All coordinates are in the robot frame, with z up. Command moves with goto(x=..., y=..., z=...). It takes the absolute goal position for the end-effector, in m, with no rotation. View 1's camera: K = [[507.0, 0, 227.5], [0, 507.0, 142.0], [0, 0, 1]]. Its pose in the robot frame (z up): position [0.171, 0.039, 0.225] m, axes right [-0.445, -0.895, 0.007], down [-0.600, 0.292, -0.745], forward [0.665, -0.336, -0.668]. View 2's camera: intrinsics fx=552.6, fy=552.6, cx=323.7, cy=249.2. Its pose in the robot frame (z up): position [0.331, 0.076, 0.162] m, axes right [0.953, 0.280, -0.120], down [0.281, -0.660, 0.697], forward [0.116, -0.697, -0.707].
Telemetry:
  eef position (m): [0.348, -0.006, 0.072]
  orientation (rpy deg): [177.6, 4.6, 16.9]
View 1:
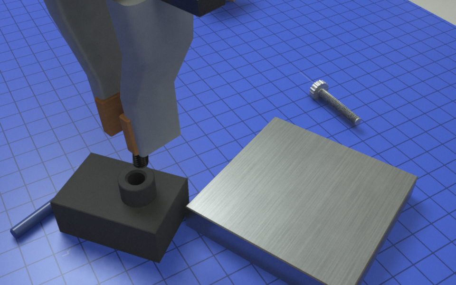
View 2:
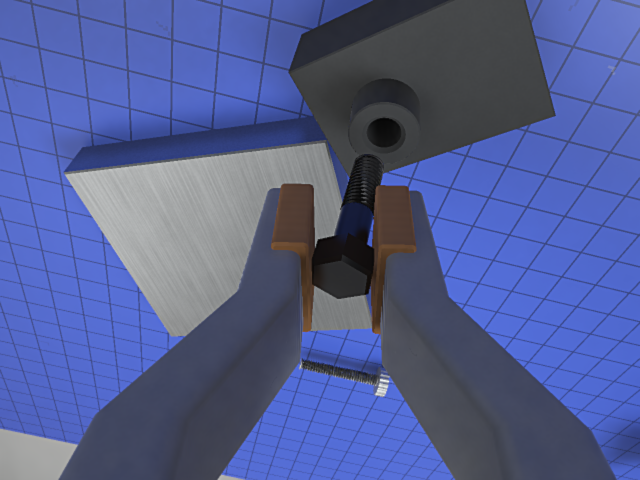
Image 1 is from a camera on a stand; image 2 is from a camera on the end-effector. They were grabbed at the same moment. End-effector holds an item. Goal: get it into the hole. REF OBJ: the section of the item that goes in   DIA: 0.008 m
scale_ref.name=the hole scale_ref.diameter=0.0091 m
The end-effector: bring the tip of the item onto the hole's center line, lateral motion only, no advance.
goto(x=0.350, y=-0.003, z=0.072)
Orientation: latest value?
[177.6, 4.6, 16.9]
